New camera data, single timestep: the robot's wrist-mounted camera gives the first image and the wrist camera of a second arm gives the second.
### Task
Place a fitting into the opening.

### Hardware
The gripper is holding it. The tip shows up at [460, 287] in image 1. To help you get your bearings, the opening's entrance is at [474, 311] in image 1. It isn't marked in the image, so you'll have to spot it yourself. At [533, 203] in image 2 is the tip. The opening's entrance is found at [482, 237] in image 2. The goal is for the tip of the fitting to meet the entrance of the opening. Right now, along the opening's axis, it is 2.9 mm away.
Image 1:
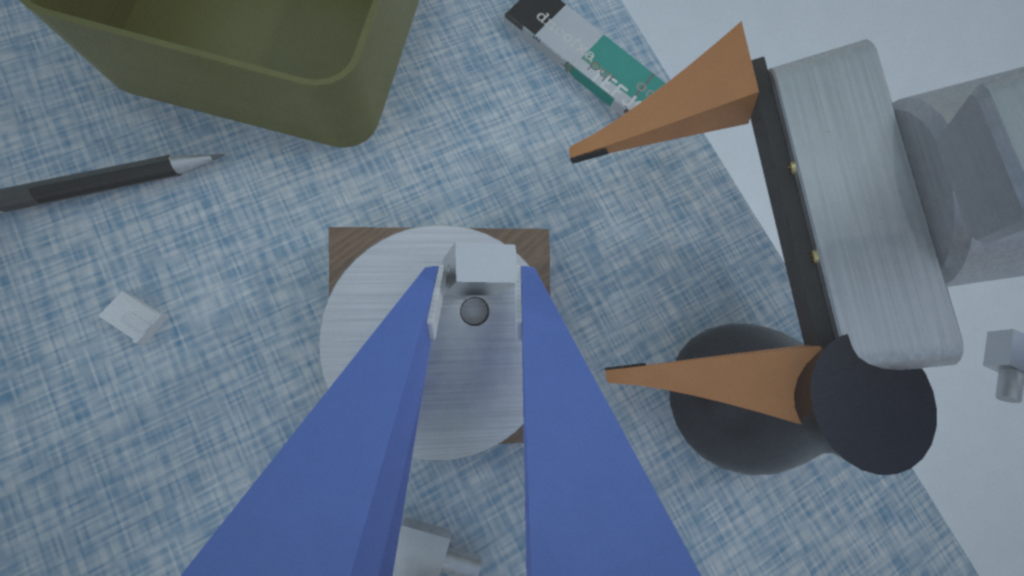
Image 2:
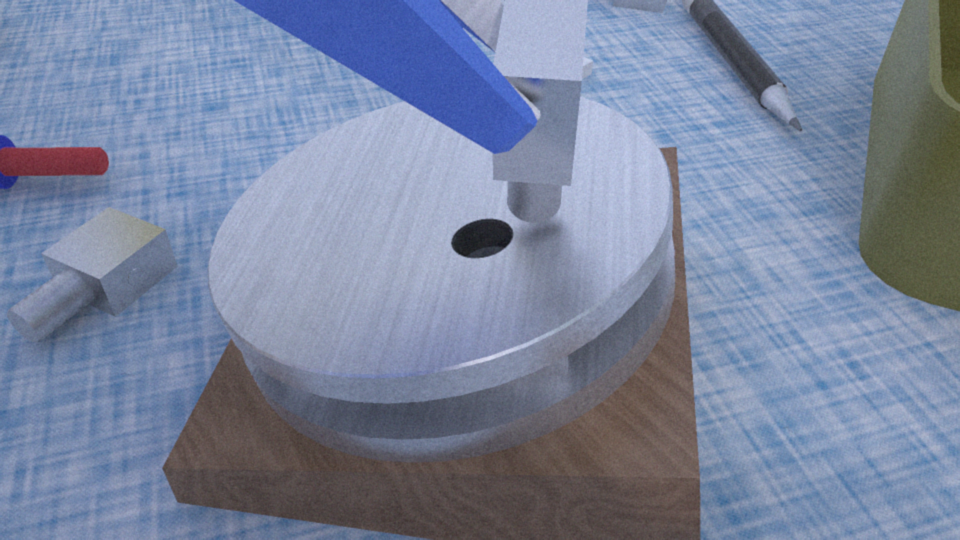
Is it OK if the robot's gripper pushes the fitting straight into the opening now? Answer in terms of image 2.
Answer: Not yet. Swing the fitting's back end 8 degrees left and 14 degrees away from the camera, pivoting on its tip. Move the fitting 10.1 mm left and 3.0 mm toward the camera. Then slide it straight in.
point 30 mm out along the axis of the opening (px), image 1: [479, 314]
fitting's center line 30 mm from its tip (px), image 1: [482, 267]
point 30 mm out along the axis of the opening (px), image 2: [445, 82]
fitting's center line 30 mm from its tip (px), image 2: [540, 65]
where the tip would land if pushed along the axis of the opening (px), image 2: [536, 216]
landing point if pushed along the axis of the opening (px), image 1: [460, 287]
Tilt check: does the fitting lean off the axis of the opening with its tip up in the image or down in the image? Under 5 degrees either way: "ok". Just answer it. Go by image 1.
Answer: down
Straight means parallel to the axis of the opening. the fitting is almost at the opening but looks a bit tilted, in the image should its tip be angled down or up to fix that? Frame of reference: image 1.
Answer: its tip should be angled up.
